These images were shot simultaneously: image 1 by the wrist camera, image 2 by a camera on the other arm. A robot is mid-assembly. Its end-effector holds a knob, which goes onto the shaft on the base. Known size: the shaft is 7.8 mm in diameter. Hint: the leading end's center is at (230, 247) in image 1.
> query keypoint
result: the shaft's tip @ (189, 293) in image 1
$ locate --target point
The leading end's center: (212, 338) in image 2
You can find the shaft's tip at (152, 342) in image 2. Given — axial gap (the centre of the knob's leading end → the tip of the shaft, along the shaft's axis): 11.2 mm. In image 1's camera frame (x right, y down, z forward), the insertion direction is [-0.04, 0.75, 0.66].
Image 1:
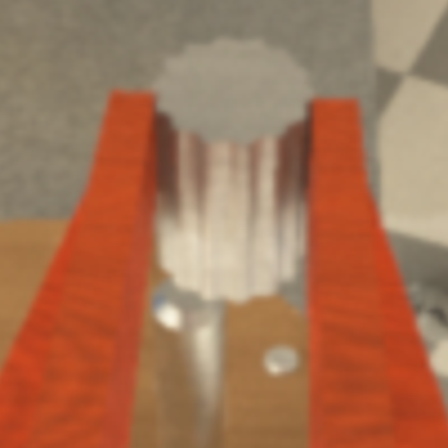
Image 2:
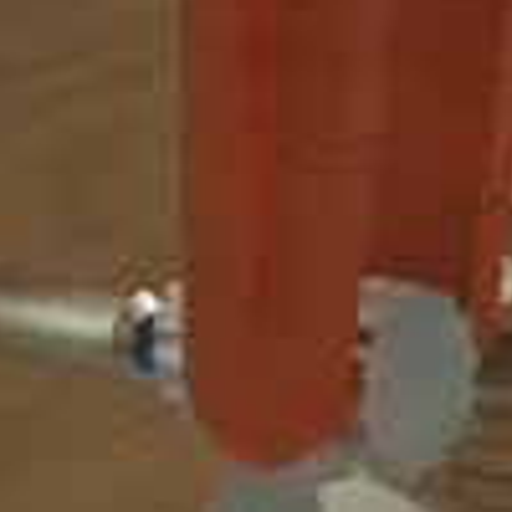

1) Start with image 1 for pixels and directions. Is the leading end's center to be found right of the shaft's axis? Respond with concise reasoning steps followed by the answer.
Leading end at (230, 247), shaft at (189, 293)
Gap along the axis ≈ 11.2 mm
Pushed straight on, it lands at (229, 321)
Its miss has a component of 40.7 px right
Scale that way ≈ 9.77 px/mm
Offset = 40.7 / 9.77 = 4.2 mm
So: Yes
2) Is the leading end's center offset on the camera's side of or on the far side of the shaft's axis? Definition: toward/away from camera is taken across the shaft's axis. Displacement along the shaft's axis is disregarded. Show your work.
Image 1: leading end at (230, 247), shaft at (189, 293)
Image 2: leading end at (212, 338), shaft at (152, 342)
Let g be the gap along the axis, d the offset away from image 1's camera, and s the offset to the right in image 1
s ≈ 4.2 mm
In image 1 it looks 4.4 mm out along the axis: 0.65 g + 0.76 d - 0.01 s = 4.4
In image 2 it looks -1.3 mm across the axis (down is positive): 0.87 d + 0.49 s = -1.3
Solving: g = 11.3 mm, d = -3.9 mm
So: Camera's side
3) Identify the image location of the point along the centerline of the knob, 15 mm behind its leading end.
(232, 134)
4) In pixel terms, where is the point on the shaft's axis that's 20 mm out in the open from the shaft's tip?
(187, 154)
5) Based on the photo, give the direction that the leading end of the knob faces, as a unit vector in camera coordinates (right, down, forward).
[-0.04, 0.75, 0.66]
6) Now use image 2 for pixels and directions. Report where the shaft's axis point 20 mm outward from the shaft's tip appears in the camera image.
(339, 383)
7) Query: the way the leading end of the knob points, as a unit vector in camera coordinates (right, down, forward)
[-0.67, 0.00, 0.74]
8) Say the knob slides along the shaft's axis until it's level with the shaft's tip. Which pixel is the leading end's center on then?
(111, 317)
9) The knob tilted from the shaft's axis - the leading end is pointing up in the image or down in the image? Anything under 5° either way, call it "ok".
ok
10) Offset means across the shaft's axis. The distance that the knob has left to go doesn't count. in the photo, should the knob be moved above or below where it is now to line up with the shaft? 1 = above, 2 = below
2
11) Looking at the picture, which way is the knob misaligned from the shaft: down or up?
Up
